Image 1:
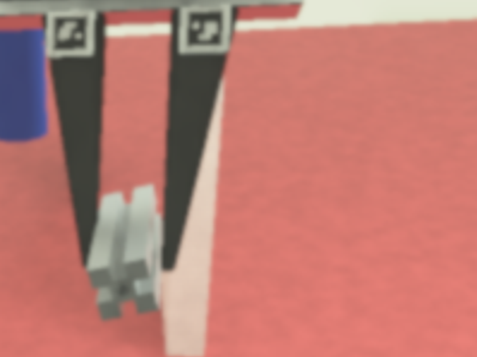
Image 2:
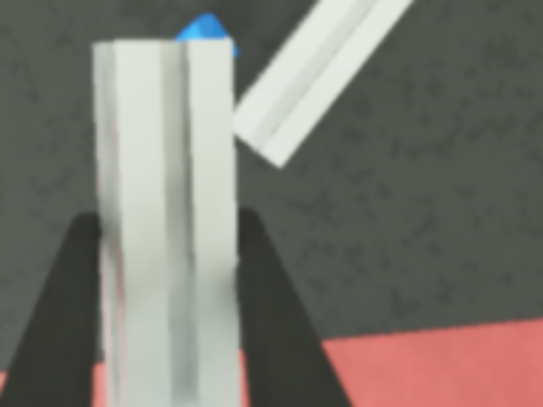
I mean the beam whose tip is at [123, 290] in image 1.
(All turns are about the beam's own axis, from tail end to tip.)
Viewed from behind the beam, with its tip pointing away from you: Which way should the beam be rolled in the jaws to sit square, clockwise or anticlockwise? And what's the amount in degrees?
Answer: 14.4° anticlockwise
